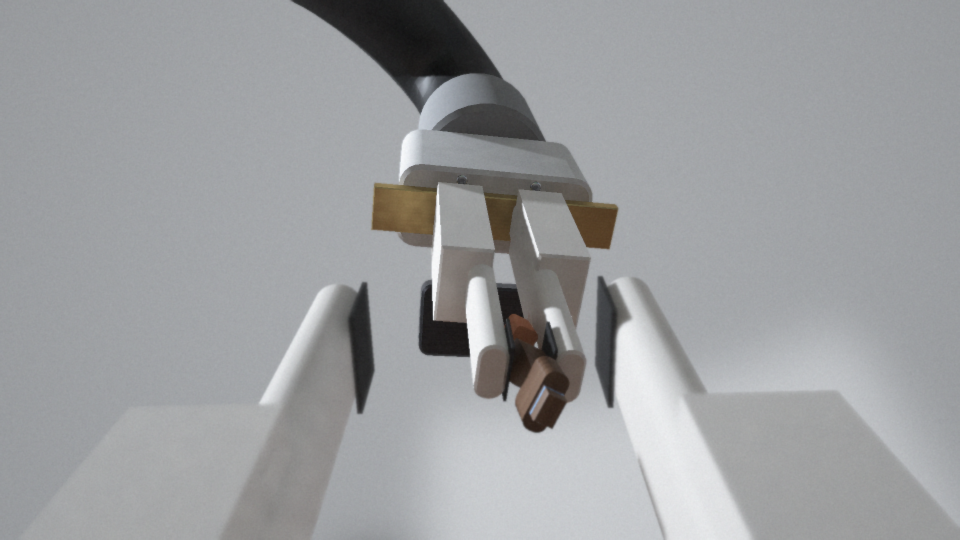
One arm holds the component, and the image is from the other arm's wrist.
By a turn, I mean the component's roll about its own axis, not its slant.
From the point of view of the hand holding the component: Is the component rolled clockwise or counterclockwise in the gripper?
counterclockwise
